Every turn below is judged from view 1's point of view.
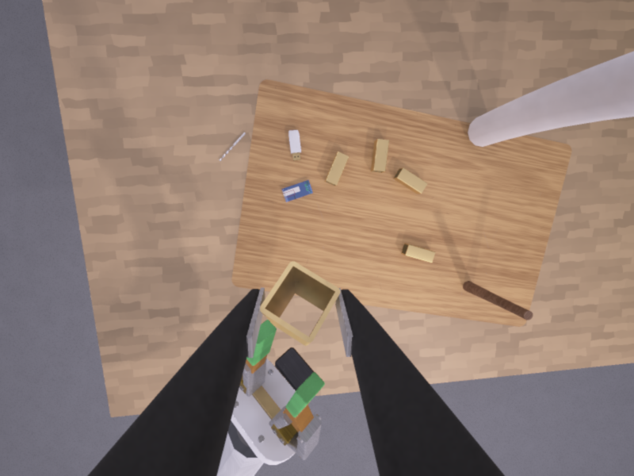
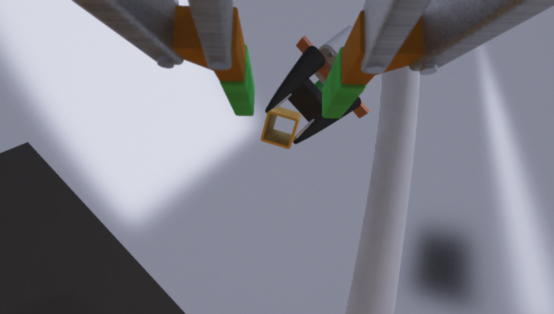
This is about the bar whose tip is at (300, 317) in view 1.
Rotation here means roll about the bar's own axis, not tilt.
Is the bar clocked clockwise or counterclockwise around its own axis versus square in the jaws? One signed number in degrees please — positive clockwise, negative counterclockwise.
+32

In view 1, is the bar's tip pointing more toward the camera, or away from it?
Away

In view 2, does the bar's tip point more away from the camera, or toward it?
Toward
